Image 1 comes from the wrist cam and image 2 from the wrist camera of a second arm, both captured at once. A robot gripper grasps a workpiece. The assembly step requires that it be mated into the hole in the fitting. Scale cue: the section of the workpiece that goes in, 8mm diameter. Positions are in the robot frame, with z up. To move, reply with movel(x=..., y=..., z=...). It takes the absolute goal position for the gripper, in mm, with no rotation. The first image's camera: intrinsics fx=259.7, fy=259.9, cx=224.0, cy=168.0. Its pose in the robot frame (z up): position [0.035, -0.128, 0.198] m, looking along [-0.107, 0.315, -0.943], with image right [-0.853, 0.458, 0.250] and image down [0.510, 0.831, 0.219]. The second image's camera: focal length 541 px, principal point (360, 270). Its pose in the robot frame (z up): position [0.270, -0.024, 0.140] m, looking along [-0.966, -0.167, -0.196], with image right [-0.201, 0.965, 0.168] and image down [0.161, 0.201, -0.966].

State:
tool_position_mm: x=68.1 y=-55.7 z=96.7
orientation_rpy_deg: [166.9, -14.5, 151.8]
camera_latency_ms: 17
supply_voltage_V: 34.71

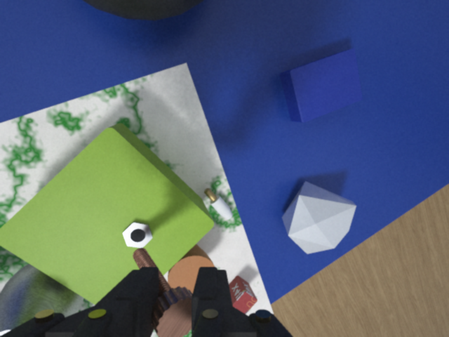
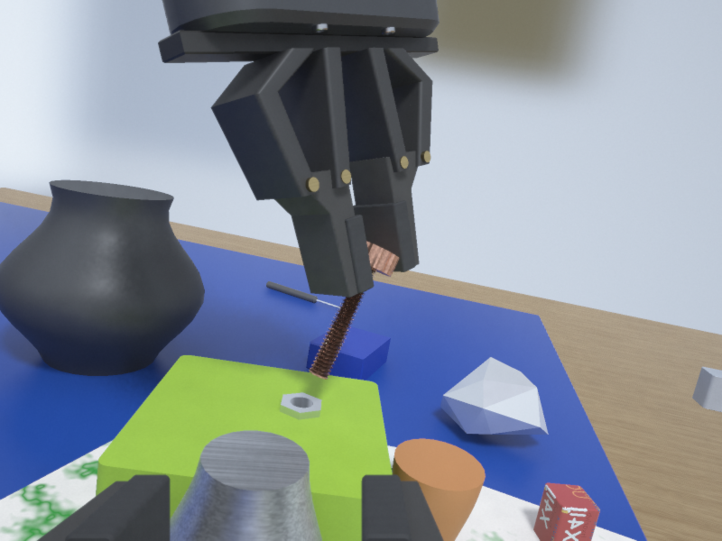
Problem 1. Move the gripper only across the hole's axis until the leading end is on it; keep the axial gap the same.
movel(x=67.0, y=-60.6, z=96.7)
